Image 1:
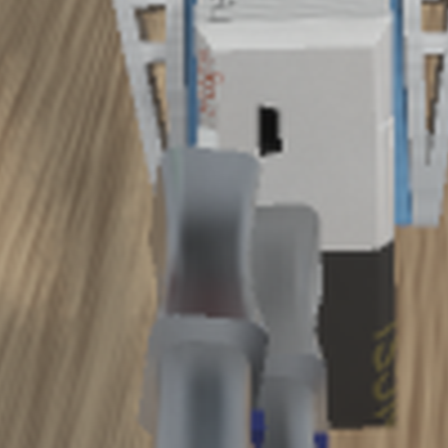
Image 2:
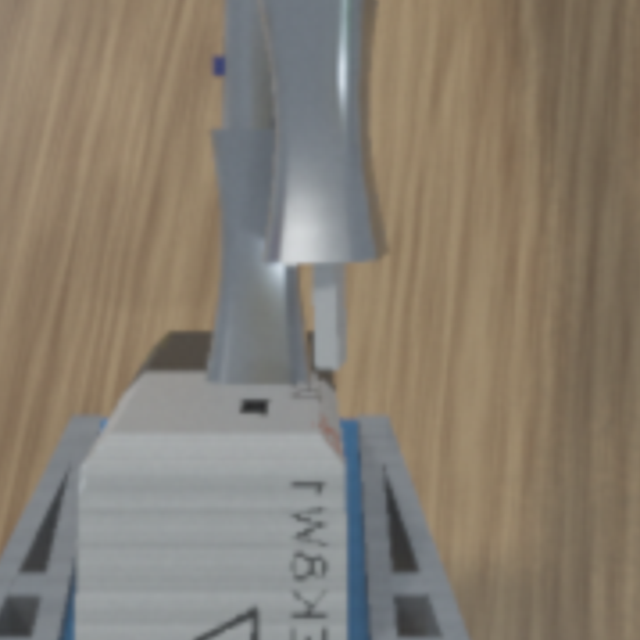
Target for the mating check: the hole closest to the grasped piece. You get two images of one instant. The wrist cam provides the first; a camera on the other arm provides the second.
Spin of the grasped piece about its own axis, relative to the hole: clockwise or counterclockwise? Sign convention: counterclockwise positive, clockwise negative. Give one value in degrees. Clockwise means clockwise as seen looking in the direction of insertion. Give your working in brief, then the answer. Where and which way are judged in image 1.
Across its tip, its midline runs from [195, 148] to [214, 150]
Matched to the hole, that would run from [195, 150] to [214, 149]
So it's rolled about 10° clockwise
Answer: -10
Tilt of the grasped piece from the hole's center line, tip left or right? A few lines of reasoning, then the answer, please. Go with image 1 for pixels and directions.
Tip at [204, 149]
30 mm back along its center line: [202, 339]
If it were straight, that would be at [192, 327]
The difference has a component of 10.1 px right
At about 10.25 px/mm, that's 10.1 / 10.25 = 1.0 mm
Its back end leans asin(1.0 / 30) = 2° that way, so its tip points left
Answer: left
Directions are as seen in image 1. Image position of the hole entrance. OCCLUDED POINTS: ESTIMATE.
[269, 131]
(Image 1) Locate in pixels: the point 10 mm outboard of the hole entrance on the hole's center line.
[269, 182]
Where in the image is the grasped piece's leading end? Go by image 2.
[331, 364]
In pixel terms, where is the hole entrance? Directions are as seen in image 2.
[254, 406]
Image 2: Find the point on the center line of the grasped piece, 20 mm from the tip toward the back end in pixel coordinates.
[324, 149]
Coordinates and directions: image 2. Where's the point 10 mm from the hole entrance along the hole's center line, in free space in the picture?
[255, 296]
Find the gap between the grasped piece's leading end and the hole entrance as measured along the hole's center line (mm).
3.8
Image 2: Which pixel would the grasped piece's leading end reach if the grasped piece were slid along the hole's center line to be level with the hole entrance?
[331, 407]
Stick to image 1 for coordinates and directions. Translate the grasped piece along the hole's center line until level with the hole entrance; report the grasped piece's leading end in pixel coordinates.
[206, 130]
